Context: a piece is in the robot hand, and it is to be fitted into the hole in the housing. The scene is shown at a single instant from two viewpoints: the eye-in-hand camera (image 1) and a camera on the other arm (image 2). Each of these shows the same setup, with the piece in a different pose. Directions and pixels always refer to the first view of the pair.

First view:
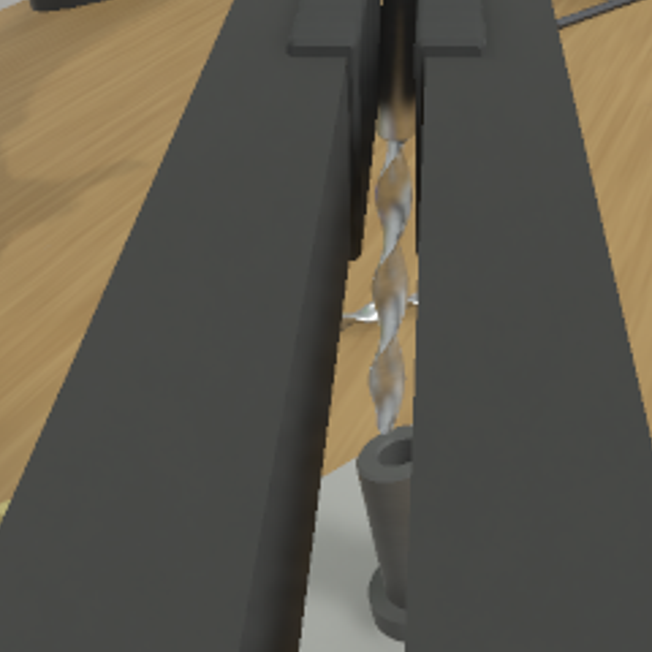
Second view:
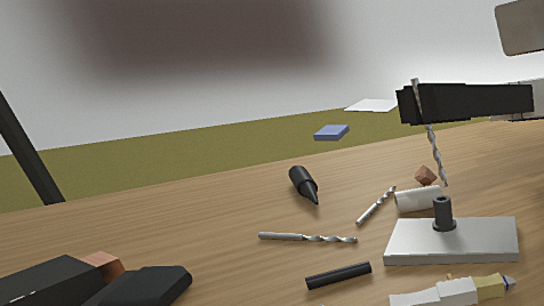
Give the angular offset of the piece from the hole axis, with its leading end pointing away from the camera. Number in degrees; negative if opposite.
+3
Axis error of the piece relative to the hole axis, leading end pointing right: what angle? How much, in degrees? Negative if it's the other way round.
-14
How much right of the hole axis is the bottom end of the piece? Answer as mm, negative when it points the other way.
-1
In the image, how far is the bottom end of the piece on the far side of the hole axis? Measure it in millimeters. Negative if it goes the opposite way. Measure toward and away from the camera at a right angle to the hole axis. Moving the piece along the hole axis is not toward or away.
-4

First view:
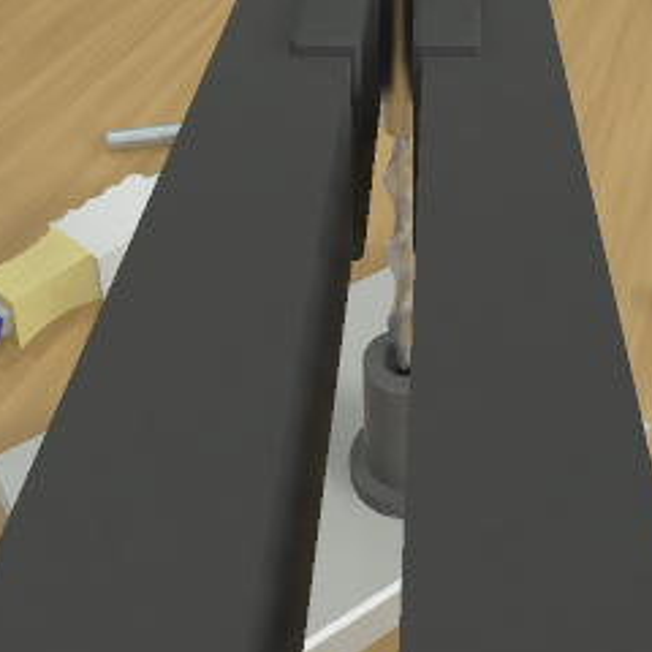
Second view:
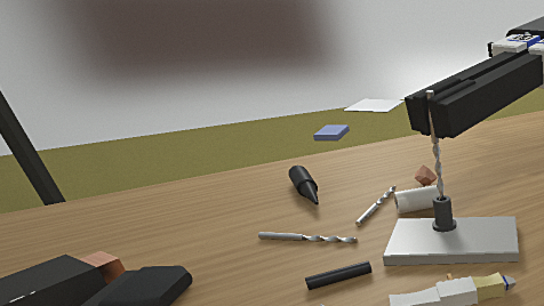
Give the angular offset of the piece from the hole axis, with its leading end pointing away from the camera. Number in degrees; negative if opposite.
0
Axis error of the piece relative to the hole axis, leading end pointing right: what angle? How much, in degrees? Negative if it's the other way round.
0
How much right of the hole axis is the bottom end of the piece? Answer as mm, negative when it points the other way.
0
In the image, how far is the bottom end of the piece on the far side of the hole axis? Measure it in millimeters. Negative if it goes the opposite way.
0

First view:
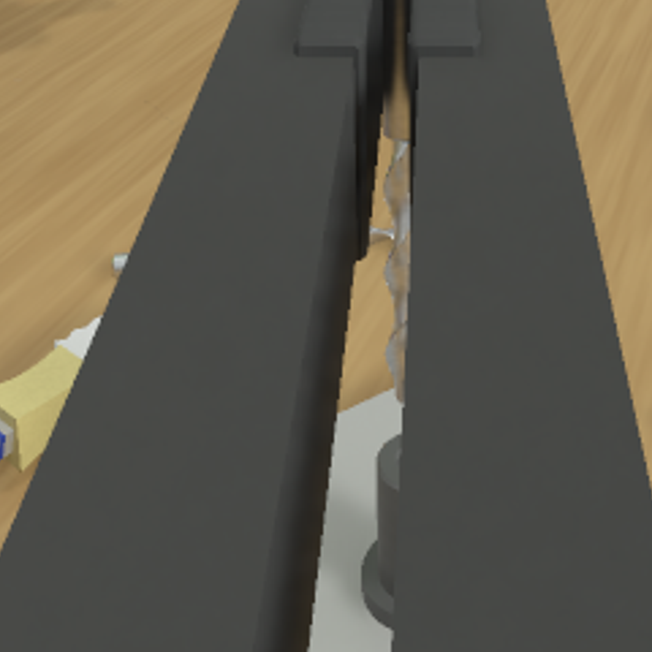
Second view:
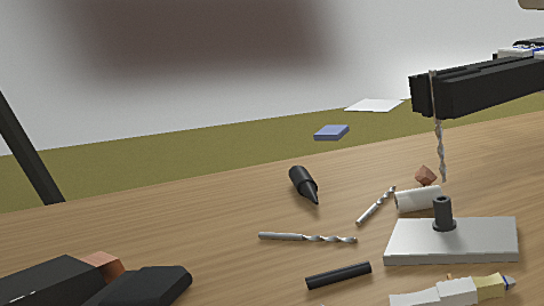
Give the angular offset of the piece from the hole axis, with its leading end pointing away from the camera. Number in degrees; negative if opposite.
0
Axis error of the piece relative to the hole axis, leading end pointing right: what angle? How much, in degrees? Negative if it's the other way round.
0
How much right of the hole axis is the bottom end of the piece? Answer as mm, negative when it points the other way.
-2
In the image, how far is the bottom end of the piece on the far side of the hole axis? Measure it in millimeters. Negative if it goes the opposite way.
-1

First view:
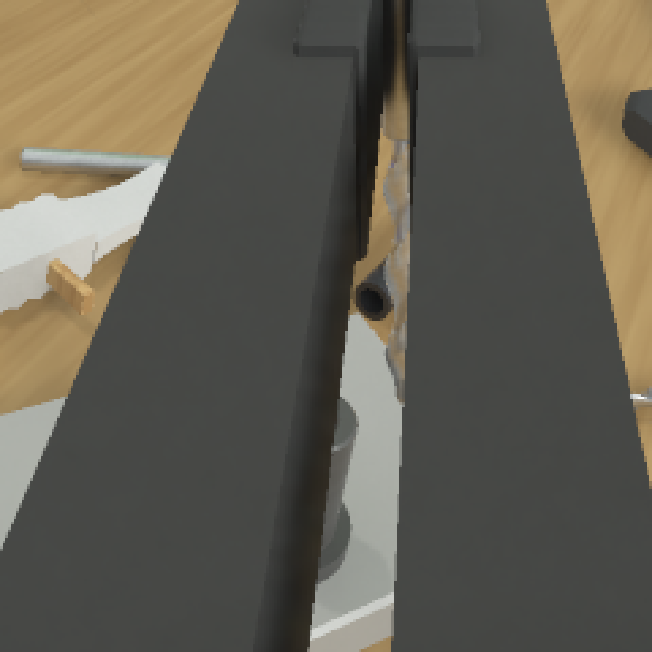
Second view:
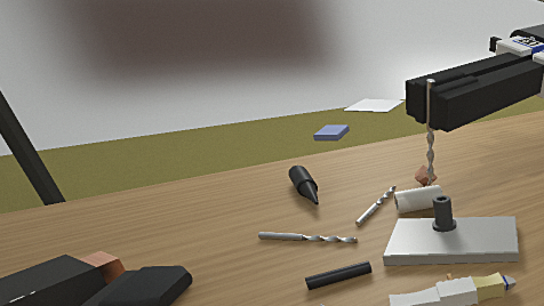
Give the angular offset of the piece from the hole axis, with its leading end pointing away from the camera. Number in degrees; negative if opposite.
-2
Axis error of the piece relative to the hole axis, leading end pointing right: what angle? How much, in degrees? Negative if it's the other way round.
+12
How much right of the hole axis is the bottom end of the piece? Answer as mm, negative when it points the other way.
+10
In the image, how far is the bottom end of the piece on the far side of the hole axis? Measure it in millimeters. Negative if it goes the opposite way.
-1

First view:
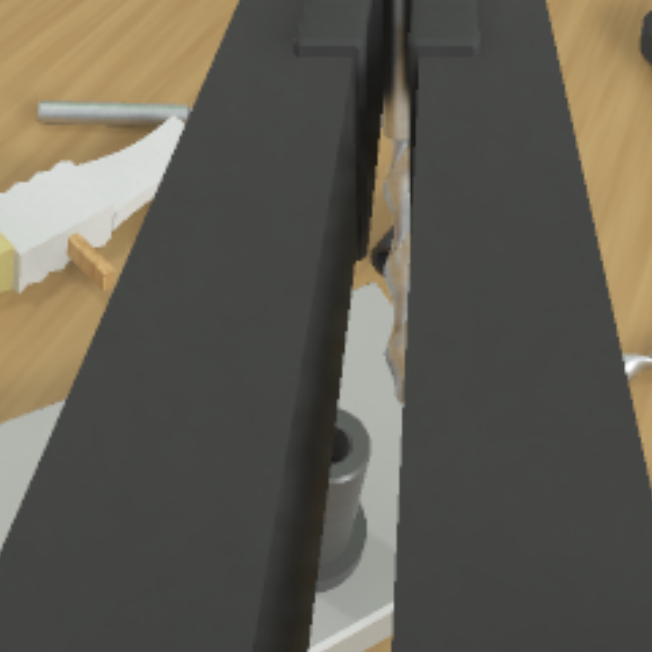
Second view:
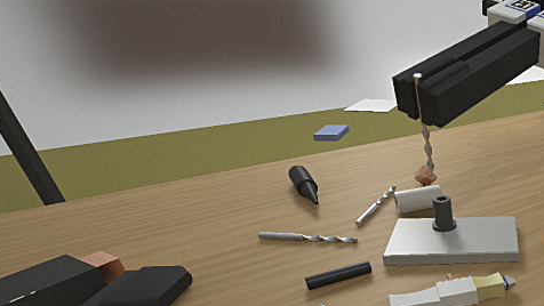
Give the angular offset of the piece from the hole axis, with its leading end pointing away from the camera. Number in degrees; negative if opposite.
-11
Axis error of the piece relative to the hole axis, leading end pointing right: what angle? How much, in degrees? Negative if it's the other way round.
+12
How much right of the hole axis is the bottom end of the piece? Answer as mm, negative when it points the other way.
+7
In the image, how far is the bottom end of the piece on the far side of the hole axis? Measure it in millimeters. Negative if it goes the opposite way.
-1

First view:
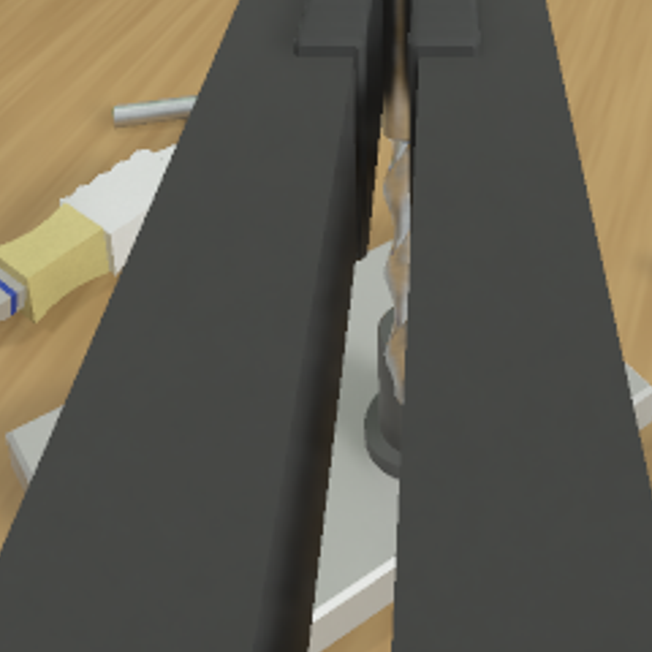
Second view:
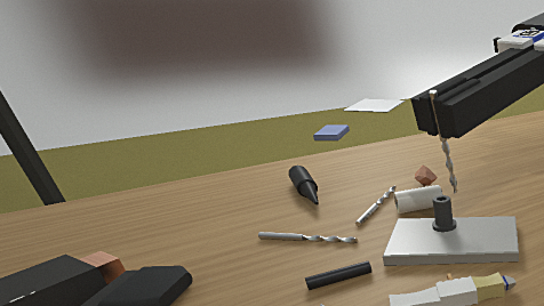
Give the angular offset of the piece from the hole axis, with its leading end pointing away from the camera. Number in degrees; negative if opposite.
-10
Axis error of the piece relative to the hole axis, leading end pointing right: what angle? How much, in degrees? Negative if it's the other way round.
0
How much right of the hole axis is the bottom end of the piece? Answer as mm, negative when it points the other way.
-2
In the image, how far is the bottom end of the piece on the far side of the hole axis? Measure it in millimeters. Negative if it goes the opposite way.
-11
